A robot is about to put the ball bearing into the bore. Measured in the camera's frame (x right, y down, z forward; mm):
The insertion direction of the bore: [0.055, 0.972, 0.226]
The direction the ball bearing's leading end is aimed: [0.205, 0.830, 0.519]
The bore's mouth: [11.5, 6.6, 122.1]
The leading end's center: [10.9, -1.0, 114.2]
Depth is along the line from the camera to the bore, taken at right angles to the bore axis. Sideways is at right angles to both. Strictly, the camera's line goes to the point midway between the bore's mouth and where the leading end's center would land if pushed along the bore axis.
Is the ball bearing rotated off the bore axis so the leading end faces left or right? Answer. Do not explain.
right
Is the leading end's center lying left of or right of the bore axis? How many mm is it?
0 mm
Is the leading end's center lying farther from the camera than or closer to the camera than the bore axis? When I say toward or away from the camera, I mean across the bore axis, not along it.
closer
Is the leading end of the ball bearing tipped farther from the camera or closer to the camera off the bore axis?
farther
